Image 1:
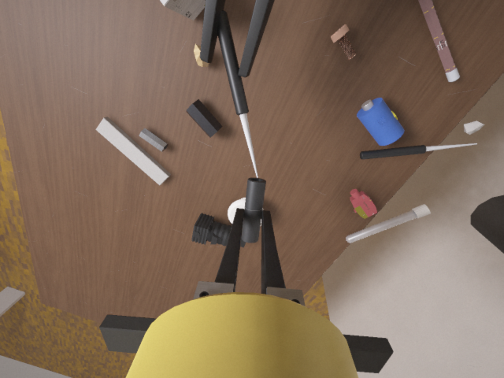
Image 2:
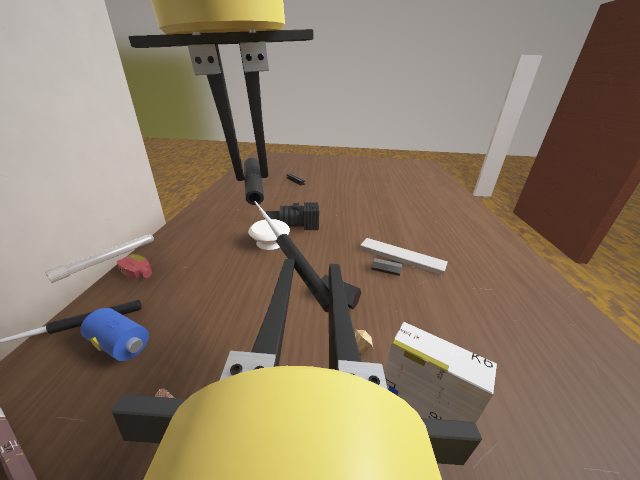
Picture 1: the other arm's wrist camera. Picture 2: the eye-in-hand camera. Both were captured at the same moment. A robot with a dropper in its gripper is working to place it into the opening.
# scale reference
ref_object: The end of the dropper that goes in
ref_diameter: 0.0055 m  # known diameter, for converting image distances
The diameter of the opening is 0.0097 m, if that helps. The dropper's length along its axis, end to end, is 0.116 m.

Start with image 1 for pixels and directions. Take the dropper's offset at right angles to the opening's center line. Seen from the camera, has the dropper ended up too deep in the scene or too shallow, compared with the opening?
Too deep
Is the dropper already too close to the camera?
No
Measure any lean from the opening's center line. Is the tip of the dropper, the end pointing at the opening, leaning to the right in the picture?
Yes
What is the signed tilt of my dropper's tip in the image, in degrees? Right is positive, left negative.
19°
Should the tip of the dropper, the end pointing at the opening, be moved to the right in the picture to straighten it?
No
